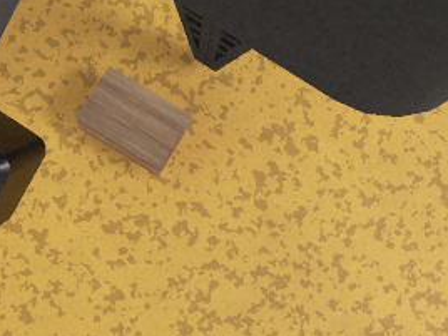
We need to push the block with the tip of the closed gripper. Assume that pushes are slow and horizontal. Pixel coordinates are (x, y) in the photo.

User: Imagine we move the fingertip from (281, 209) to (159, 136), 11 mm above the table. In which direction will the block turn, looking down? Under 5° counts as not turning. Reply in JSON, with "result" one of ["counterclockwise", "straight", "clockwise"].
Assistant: {"result": "straight"}
